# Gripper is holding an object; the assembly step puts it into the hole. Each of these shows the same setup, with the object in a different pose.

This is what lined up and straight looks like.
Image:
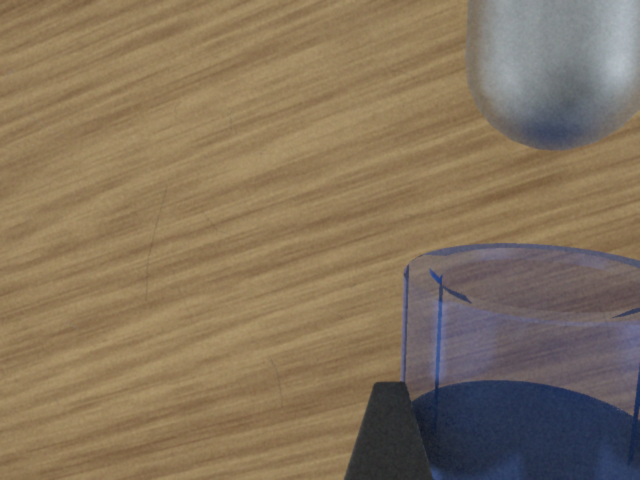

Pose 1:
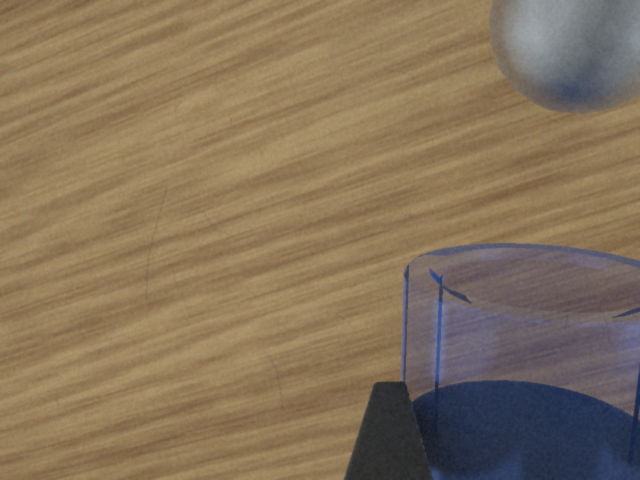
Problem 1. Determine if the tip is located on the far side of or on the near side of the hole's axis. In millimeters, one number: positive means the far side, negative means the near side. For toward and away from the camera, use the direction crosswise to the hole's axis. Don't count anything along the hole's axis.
3.1
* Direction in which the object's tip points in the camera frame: [-0.25, 0.85, 0.47]

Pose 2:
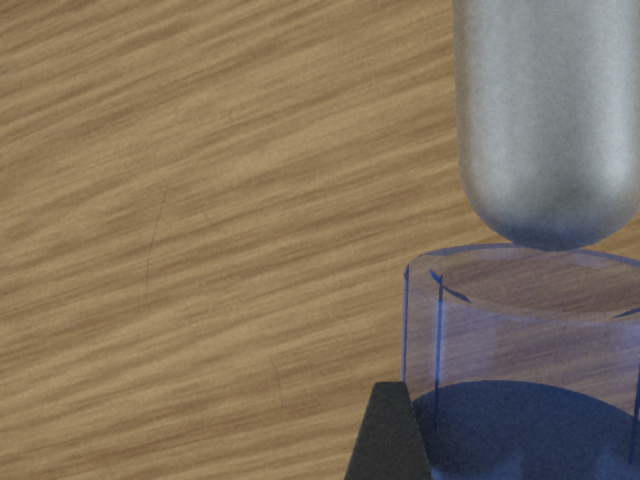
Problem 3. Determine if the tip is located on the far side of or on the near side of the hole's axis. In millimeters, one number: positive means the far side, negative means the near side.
-6.0
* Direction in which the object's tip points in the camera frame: [0.07, 0.98, 0.19]

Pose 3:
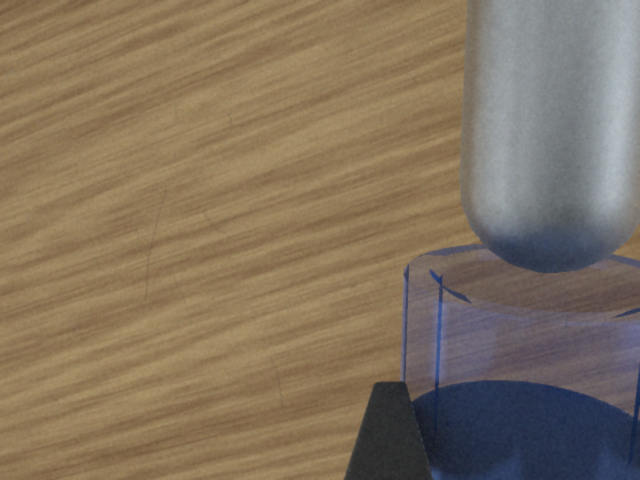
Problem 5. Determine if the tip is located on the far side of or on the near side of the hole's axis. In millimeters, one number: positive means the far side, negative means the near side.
-2.0
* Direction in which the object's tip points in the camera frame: [0.00, 0.97, 0.23]

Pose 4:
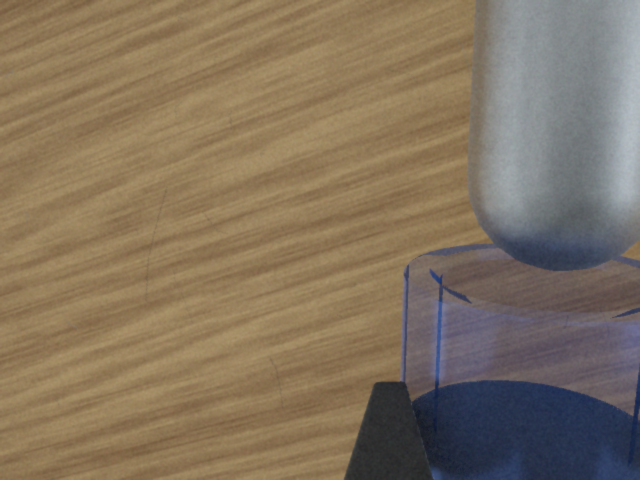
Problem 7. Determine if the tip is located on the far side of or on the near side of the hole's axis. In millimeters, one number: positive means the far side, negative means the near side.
-4.7
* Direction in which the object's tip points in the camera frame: [0.00, 0.97, 0.23]

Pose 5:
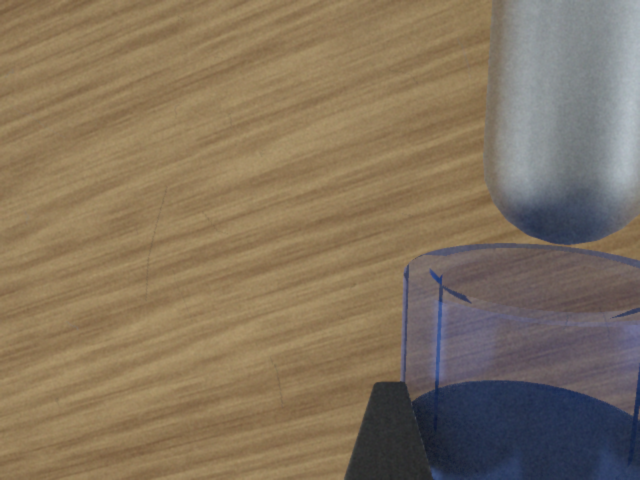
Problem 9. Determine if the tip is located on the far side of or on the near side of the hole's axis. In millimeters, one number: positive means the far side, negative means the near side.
7.6
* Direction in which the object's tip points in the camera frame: [0.00, 0.97, 0.23]

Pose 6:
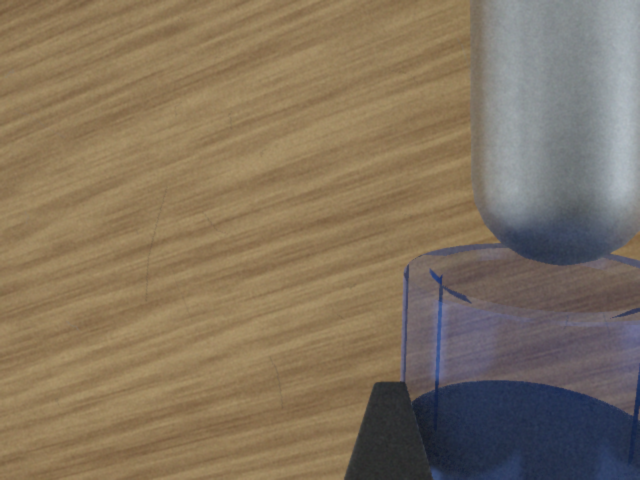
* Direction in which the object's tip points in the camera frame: [0.05, 0.98, 0.21]

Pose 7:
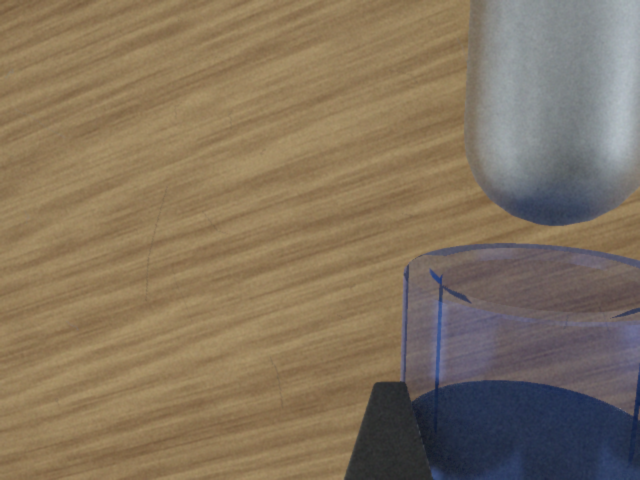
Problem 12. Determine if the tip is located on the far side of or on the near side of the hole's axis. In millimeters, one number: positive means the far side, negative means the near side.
-2.0
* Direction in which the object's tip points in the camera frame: [0.00, 0.97, 0.23]
